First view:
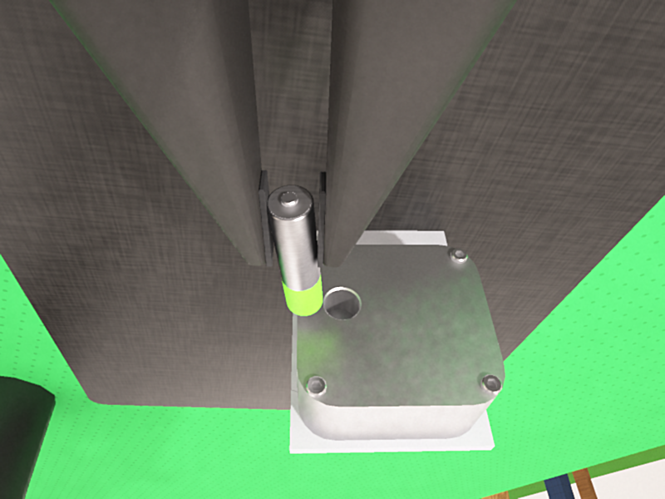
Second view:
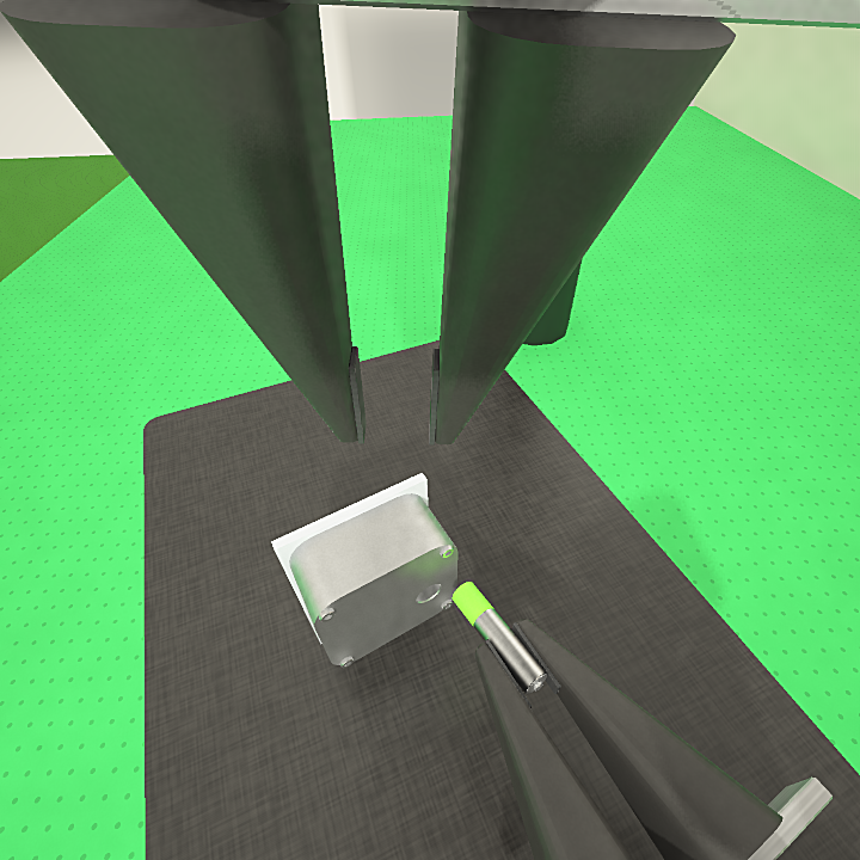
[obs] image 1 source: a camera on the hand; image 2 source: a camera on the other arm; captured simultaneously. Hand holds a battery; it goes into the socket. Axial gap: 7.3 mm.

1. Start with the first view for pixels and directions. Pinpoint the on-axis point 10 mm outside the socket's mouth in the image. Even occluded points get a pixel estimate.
(344, 284)
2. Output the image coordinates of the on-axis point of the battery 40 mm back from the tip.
(291, 213)
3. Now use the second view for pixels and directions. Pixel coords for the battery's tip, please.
(462, 590)
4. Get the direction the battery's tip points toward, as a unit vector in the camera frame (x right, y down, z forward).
[-0.55, -0.53, 0.64]
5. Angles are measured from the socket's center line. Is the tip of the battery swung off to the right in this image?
No.
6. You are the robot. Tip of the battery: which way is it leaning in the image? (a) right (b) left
b
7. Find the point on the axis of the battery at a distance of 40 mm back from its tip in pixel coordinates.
(529, 674)
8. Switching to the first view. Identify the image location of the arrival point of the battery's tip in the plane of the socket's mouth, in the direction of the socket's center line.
(304, 313)
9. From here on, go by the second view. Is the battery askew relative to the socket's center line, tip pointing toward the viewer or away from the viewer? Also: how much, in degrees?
Away, 3 degrees
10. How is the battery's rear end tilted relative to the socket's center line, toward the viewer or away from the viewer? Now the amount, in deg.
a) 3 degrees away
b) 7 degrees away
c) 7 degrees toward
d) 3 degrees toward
d
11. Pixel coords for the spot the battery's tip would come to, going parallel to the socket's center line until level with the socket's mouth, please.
(452, 576)
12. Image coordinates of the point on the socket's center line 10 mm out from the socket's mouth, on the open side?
(441, 614)
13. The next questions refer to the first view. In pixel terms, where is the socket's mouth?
(342, 303)
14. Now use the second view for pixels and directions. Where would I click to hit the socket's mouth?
(428, 593)
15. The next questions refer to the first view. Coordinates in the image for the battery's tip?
(304, 300)
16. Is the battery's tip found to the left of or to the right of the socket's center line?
Left
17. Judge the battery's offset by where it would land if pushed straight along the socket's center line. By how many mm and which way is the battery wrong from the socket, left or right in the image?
11.3 mm left
